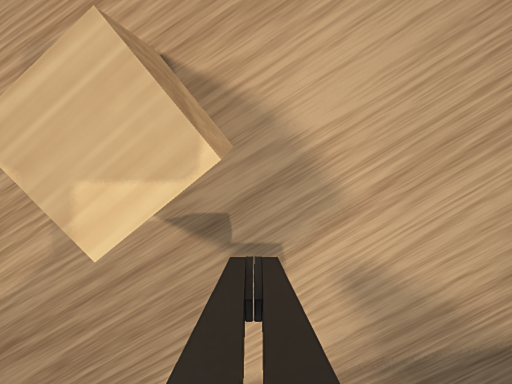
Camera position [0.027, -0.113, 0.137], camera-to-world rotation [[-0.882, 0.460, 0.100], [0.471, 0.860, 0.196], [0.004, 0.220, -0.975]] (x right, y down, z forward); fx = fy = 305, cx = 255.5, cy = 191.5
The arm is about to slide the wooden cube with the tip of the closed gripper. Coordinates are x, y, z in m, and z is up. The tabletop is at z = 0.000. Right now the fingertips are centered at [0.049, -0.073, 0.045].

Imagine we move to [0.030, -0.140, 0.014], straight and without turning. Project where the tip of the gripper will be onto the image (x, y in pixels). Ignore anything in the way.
[215, 63]

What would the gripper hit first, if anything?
The wooden cube

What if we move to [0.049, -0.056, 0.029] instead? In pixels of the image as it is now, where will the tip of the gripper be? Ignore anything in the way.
[274, 283]

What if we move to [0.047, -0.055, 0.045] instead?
[284, 305]
